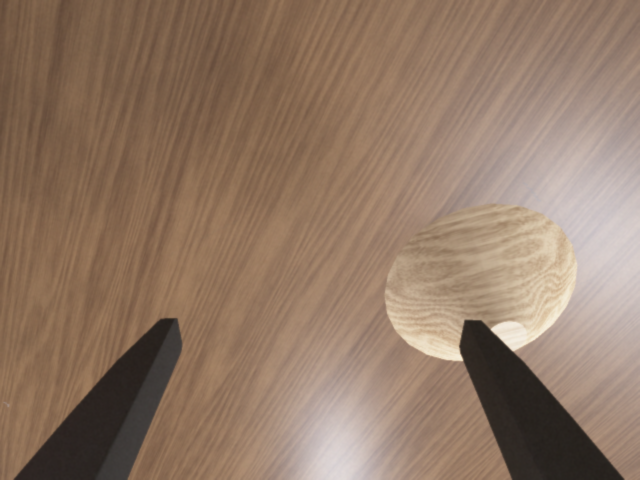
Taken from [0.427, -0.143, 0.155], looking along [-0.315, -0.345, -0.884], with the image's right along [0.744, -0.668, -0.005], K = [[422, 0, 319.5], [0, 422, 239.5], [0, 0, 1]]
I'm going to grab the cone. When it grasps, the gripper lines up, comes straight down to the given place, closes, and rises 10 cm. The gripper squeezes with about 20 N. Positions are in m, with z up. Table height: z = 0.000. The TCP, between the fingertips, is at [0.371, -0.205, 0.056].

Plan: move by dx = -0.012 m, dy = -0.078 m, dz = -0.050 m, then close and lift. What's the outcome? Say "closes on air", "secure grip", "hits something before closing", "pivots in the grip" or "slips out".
closes on air

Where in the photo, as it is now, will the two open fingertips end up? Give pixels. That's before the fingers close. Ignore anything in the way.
[322, 371] and [500, 372]

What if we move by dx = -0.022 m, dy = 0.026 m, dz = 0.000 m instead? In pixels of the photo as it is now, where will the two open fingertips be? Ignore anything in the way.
[65, 319] and [351, 321]

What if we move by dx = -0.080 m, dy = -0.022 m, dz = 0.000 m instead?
[91, 475] and [314, 477]

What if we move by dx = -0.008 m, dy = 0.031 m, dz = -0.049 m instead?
[141, 212] and [362, 213]

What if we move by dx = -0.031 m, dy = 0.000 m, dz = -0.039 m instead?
[160, 308] and [369, 309]

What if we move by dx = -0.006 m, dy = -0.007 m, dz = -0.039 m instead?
[214, 285] and [429, 286]

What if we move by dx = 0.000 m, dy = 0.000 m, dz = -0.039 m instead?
[210, 265] and [432, 266]

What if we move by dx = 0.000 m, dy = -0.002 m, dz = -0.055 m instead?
[222, 248] and [425, 249]
